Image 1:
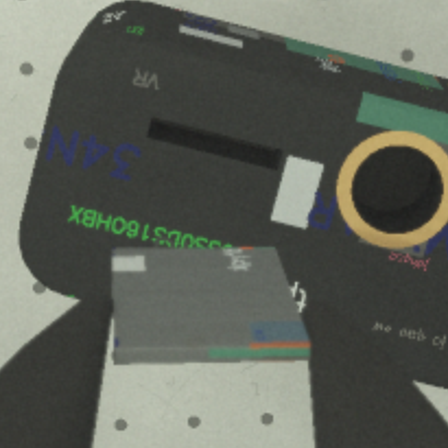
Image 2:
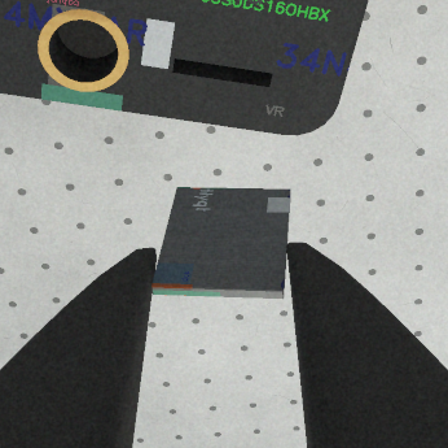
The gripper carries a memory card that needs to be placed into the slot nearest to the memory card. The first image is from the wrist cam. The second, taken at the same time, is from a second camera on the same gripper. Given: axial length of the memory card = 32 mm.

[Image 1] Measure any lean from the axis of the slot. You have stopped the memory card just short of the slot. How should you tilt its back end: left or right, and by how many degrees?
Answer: Left, 6°
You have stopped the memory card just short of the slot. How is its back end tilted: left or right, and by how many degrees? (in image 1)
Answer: Right, 6°
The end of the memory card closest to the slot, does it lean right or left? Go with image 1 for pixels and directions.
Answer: It leans left.
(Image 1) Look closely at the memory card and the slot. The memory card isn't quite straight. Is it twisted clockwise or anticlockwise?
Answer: anticlockwise
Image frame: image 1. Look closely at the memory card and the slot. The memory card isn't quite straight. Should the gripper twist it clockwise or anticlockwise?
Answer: clockwise
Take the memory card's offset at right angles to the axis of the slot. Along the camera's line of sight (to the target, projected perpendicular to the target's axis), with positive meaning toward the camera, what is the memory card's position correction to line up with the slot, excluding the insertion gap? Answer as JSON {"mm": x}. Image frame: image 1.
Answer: {"mm": 1}
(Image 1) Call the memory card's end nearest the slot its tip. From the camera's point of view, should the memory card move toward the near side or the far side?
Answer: Toward the near side.
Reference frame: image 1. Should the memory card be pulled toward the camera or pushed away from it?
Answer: pulled
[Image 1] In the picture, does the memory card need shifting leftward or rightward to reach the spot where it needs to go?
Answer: It needs shifting rightward.
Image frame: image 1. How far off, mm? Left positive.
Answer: 2 mm
